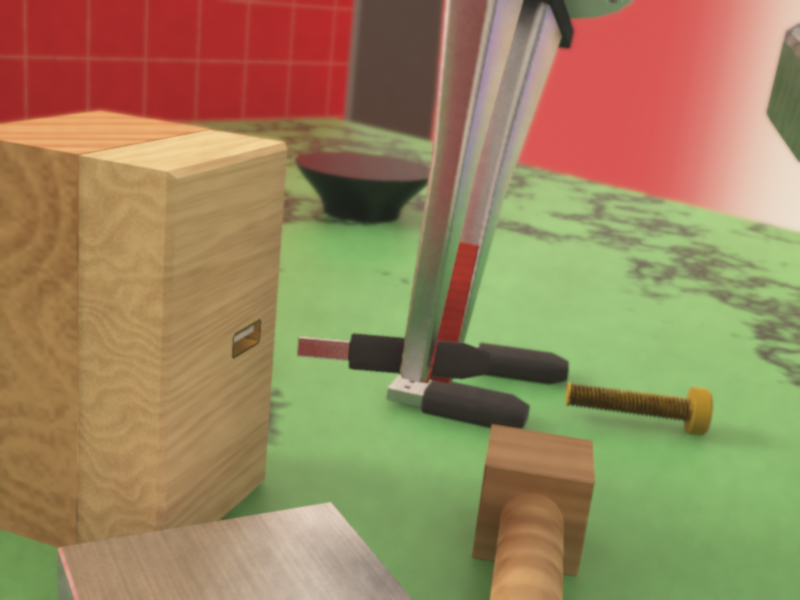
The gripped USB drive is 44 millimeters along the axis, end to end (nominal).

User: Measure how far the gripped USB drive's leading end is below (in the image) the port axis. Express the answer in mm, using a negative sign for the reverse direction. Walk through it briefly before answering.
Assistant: Tip at (299, 346), port at (246, 338)
Gap along the axis ≈ 12.1 mm
Pushed straight in, it lands at (253, 335)
Its miss has a component of 4.4 px toward the top of the picture
Scale that way ≈ 4.23 px/mm
Offset = 4.4 / 4.23 = 1.0 mm
Answer: -1.0
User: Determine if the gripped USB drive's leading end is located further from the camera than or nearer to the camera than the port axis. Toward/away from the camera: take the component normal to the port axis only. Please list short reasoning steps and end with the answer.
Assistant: Tip at (299, 346), port at (246, 338)
Gap along the axis ≈ 12.1 mm
Pushed straight in, it lands at (253, 335)
Its miss has a component of 6.2 px further from the camera
Scale that way ≈ 1.82 px/mm
Offset = 6.2 / 1.82 = 3.4 mm
Answer: Further
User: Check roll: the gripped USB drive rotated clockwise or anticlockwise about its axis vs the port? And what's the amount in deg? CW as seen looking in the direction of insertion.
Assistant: Clockwise, 20°
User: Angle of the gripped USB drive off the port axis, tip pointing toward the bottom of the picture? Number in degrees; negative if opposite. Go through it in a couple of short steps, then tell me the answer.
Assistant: Tip at (299, 346)
30 mm back along its center line: (426, 357)
If it were straight, that would be at (419, 374)
The difference has a component of 18.2 px toward the top of the picture
At about 4.34 px/mm, that's 18.2 / 4.34 = 4.2 mm
Its rear end leans asin(4.2 / 30) = 8° that way, so its tip points toward the bottom of the picture
Answer: 8
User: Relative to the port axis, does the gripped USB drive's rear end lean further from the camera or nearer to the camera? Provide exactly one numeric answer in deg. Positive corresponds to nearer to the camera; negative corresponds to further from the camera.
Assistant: -18
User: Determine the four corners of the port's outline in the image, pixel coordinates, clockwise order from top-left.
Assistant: (233, 335), (260, 320), (258, 341), (232, 357)
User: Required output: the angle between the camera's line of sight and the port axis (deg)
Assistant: 65°
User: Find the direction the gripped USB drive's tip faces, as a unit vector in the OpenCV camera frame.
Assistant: [-1.00, -0.09, -0.02]
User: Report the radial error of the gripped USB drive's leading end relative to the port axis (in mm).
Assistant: 3.6 mm
